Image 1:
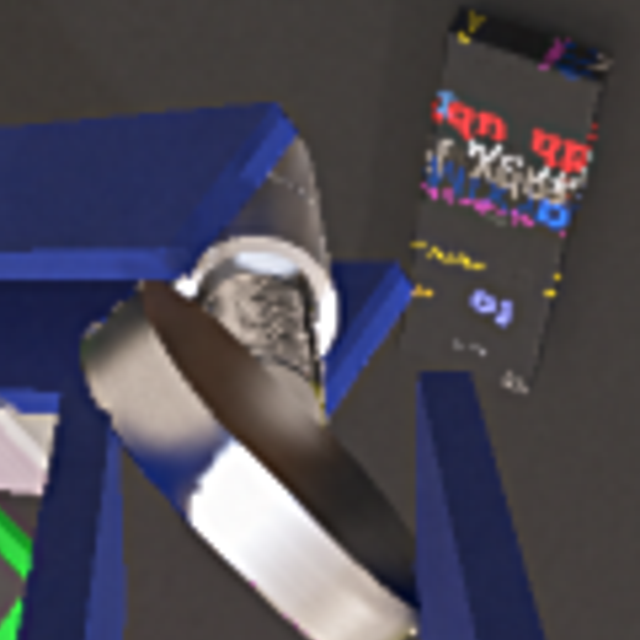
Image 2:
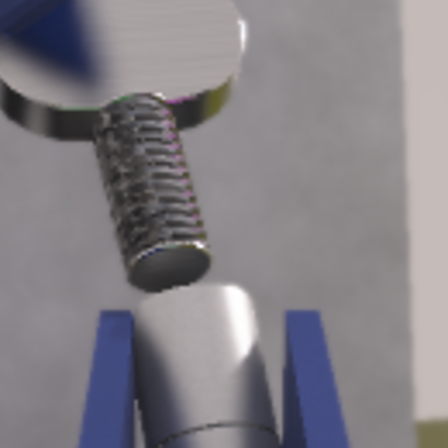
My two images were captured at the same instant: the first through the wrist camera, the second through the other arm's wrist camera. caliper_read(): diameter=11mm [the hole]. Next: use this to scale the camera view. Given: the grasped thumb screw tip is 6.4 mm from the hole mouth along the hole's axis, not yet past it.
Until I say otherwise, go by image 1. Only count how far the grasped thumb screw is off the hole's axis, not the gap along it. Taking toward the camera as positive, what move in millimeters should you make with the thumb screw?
-1.4 mm
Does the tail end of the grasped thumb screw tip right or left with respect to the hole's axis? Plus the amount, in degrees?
left, 1°
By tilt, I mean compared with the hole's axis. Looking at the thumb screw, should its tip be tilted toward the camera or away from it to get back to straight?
toward
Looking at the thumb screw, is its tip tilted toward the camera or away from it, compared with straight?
away
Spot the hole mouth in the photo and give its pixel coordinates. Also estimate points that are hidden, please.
[254, 314]
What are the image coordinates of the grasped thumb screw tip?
[257, 328]
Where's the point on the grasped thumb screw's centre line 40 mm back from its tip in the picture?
[264, 524]
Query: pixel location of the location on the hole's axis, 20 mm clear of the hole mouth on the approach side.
[263, 414]
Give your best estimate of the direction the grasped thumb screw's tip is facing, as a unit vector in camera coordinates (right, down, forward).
[-0.03, -0.39, 0.92]
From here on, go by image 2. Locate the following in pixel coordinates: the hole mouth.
[189, 317]
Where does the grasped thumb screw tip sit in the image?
[170, 270]
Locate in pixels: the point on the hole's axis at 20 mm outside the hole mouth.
[162, 161]
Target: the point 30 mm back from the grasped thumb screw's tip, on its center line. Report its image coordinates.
[115, 56]
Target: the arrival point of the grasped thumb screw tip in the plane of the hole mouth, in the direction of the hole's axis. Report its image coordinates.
[179, 322]
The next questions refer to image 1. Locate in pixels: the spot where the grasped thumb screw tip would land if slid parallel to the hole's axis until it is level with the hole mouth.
[254, 298]
